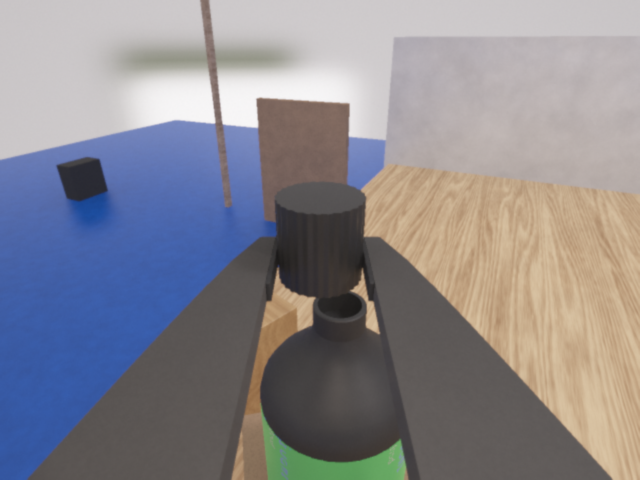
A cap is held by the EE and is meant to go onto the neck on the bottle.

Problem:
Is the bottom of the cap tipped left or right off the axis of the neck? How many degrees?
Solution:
0°
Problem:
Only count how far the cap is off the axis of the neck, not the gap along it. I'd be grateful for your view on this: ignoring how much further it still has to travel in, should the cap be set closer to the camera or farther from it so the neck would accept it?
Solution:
farther
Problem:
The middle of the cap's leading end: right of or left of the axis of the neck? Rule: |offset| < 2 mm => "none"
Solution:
Left
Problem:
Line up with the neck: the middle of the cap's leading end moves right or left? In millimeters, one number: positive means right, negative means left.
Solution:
6.6
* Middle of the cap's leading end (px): (320, 273)
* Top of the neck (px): (339, 304)
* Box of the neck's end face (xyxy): [312, 288, 367, 321]
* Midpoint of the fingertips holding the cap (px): (319, 243)
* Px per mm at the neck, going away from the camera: 1.7
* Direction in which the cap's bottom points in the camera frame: [0.00, 0.89, 0.46]
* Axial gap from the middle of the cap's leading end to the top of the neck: 21.5 mm
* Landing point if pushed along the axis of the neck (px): (320, 328)
